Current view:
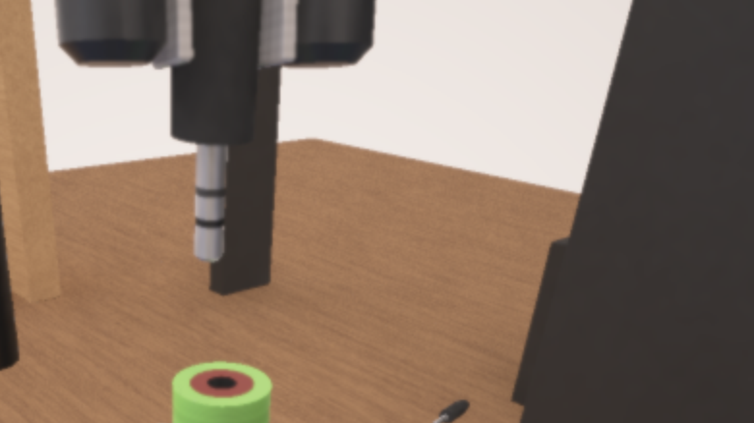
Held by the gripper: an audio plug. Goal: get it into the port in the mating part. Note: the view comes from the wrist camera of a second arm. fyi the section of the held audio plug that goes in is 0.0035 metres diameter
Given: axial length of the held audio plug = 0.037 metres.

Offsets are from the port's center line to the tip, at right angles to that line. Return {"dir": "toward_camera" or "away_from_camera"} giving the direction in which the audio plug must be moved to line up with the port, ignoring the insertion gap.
{"dir": "away_from_camera"}

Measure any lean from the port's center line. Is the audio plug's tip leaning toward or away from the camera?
It's leaning away from the camera.

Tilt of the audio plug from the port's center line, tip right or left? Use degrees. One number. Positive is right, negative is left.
-1

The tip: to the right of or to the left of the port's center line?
left

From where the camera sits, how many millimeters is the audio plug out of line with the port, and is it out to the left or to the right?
2.0 mm, to the left
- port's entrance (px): (222, 383)
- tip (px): (208, 258)
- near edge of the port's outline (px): (222, 389)
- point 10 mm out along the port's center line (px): (223, 313)
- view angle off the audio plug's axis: 71°

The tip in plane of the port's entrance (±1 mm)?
no
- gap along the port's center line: 17.6 mm
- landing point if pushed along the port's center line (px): (207, 386)
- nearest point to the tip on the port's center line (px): (224, 255)
